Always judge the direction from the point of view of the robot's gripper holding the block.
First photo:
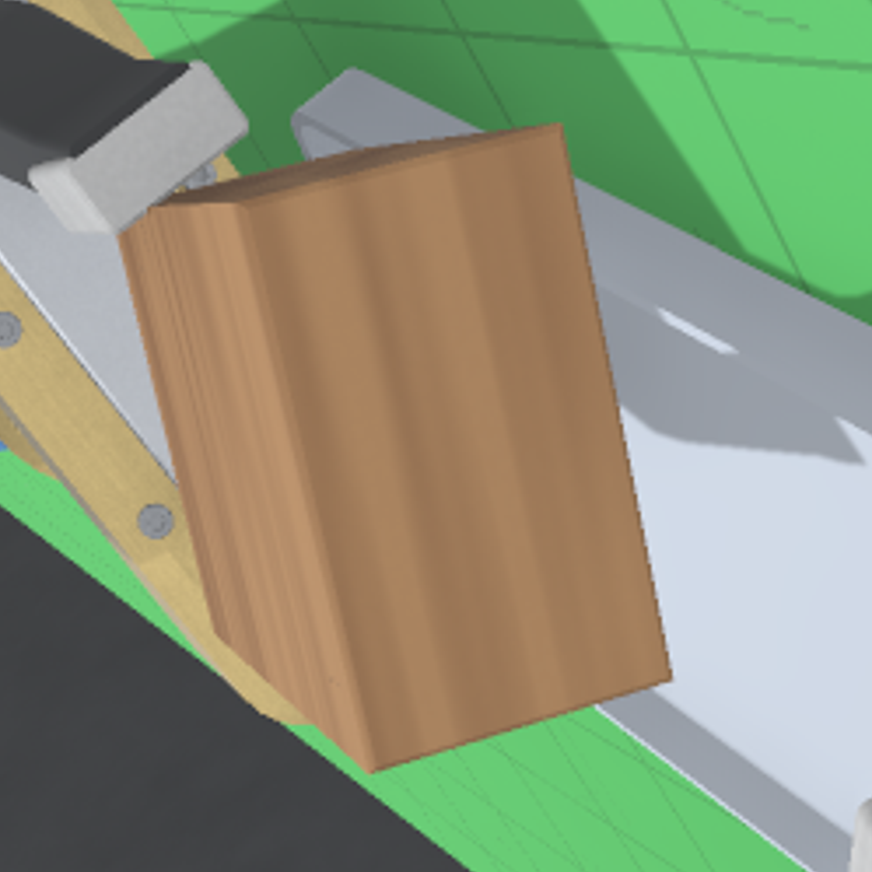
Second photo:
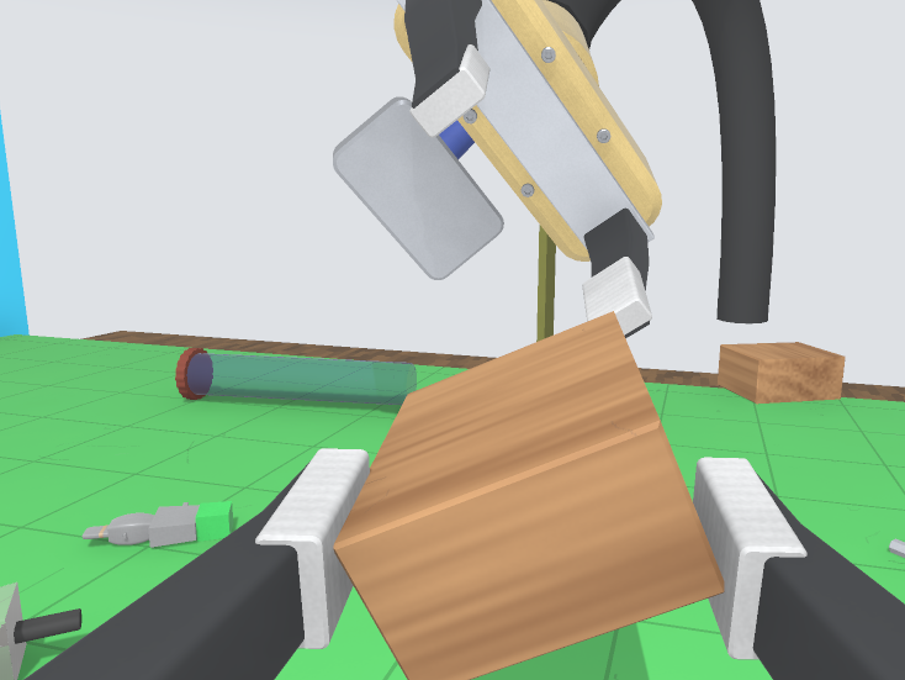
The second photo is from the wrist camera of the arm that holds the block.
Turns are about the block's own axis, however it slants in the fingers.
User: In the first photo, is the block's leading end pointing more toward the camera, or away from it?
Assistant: Toward
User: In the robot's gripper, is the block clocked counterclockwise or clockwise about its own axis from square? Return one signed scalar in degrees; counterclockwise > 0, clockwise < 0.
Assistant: +24
